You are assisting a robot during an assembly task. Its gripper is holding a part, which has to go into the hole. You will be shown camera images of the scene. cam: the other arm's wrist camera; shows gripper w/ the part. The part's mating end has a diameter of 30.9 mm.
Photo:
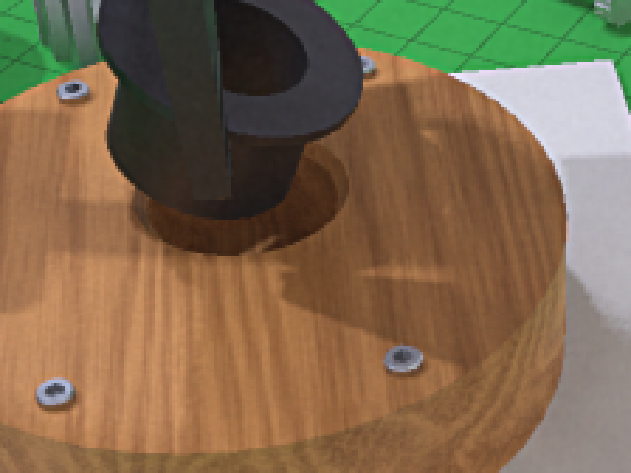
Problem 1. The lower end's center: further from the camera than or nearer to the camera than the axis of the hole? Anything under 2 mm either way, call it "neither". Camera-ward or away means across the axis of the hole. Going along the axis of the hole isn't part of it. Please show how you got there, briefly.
Lower end at (201,152), hole at (241,190)
Gap along the axis ≈ 5.7 mm
Pushed straight in, it lands at (205,181)
Its miss has a component of 12.7 px further from the camera
Scale that way ≈ 3.52 px/mm
Offset = 12.7 / 3.52 = 3.6 mm
Final answer: Further
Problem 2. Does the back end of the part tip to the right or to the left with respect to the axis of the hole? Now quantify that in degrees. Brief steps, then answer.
Lower end at (201,152)
20 mm back along its center line: (230,55)
If it were straight, that would be at (185,44)
The difference has a component of 43.4 px to the right
At about 6.52 px/mm, that's 43.4 / 6.52 = 6.7 mm
Its back end leans asin(6.7 / 20) = 20° that way, so its lower end points to the left
Final answer: 20° right
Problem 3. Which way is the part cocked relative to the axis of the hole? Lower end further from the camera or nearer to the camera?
Further
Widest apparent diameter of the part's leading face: 193 px
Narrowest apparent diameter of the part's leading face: 120 px
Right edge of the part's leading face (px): (292,165)
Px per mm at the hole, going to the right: 6.2
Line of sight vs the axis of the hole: 55°
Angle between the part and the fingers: 21°
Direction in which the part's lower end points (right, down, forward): [-0.33, 0.63, 0.70]
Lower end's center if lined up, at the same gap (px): (237,161)
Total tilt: 21°
